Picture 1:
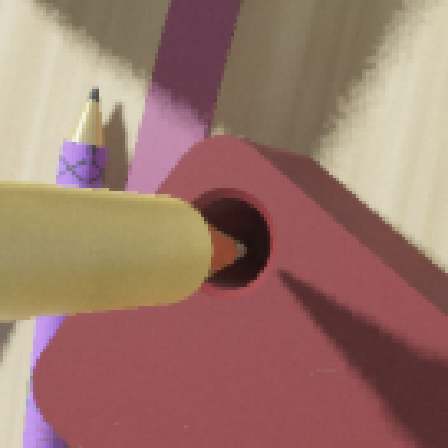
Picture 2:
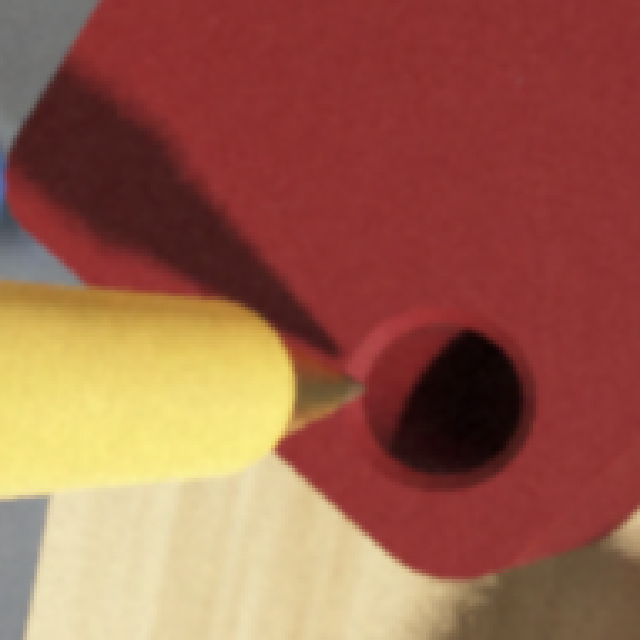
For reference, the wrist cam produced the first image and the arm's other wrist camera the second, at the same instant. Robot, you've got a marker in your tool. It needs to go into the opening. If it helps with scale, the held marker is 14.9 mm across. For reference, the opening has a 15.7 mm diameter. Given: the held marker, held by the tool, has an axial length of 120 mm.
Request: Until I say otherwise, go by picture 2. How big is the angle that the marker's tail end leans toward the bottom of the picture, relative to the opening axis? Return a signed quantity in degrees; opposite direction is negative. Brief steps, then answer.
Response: Leading end at (357, 388)
50 mm back along its center line: (95, 388)
If it were straight, that would be at (95, 388)
The difference has a component of 0.0 px toward the top of the picture
At about 13.26 px/mm, that's 0.0 / 13.26 = 0.0 mm
Its tail end leans asin(0.0 / 50) = 0° that way
Answer: 0

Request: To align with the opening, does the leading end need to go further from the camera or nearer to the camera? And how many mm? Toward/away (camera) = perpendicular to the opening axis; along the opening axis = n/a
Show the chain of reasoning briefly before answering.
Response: Picture 2: leading end at (357, 388), opening at (434, 399)
Picture 1: leading end at (241, 250), opening at (225, 243)
Let g be the gap along the axis, d the offset away from picture 2's camera, and s the offset downward in picture 2
s ≈ -1.2 mm
In picture 2 it looks 7.0 mm out along the axis: 0.32 g + 0.95 d + 0.01 s = 7.0
In picture 1 it looks -2.8 mm out along the axis: 0.36 g - 0.93 d + 0.02 s = -2.8
Solving: g = 6.1 mm, d = 5.3 mm
Answer: Nearer, 5.3 mm

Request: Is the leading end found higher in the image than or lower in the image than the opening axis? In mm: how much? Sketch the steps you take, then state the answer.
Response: Leading end at (357, 388), opening at (434, 399)
Gap along the axis ≈ 6.2 mm
Pushed straight in, it lands at (380, 388)
Its miss has a component of 11.7 px toward the top of the picture
Scale that way ≈ 9.66 px/mm
Offset = 11.7 / 9.66 = 1.2 mm
Answer: Higher, 1.2 mm
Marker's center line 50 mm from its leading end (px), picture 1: (107, 250)
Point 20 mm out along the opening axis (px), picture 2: (357, 400)
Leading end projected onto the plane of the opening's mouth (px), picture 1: (254, 250)
